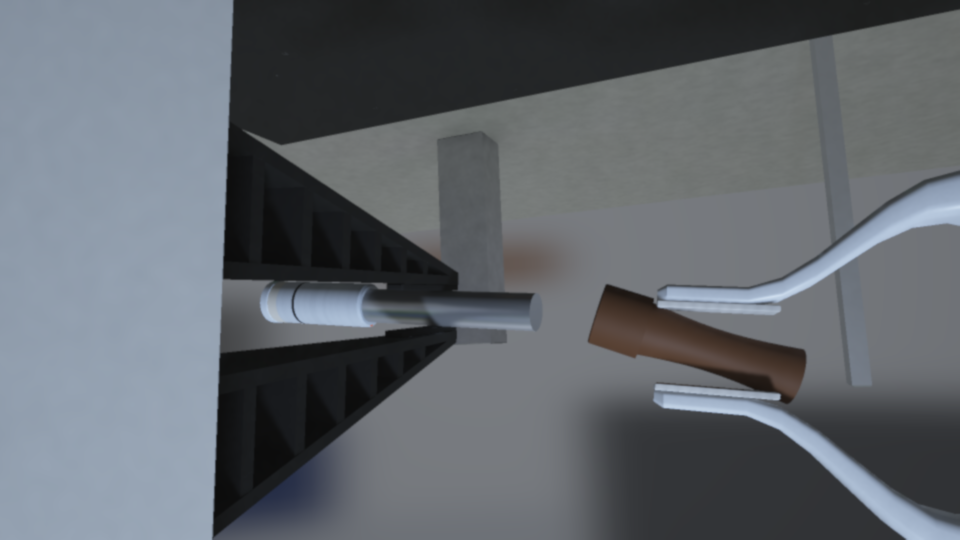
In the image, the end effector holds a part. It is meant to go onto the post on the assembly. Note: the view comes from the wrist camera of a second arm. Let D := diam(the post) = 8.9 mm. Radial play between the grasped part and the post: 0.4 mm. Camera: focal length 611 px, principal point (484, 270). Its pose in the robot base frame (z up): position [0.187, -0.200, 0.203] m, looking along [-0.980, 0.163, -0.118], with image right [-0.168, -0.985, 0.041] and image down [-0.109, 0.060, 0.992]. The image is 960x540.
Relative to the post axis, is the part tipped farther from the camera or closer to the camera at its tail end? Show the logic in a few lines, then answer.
If it were straight, the part would be seen about 76° from end-on
It's seen about 88° from end-on
Its tail end leans 88 - 76 = 12° farther from the camera, so its leading end points closer to the camera
Final answer: Farther

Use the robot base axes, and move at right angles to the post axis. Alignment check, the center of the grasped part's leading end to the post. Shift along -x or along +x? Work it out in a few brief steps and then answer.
Move down in the image ≈ 0.4 mm, along [-0.04, 0.09, 1.00]
Move farther from the camera ≈ -1.3 mm, along [-0.97, -0.26, -0.02]
x: 0.4 × -0.04 + -1.3 × -0.97 = 1.2 mm
Final answer: +x

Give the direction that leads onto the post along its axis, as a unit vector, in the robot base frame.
[-0.26, 0.96, -0.10]

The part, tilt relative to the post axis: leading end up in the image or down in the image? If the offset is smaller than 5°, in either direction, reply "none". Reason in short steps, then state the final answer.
Leading end at (596, 313)
30 mm back along its center line: (732, 356)
If it were straight, that would be at (741, 318)
The difference has a component of 39.2 px down in the image
At about 4.8 px/mm, that's 39.2 / 4.8 = 8.2 mm
Its tail end leans asin(8.2 / 30) = 16° that way, so its leading end points up in the image
Final answer: Up
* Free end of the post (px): (536, 312)
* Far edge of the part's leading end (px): (598, 311)
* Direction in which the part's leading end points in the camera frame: [-0.93, -0.30, 0.22]
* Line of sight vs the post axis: 70°
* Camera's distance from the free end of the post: 14.3 cm
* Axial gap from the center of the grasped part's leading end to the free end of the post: 13.9 mm
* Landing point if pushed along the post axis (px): (538, 310)
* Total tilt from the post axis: 20°
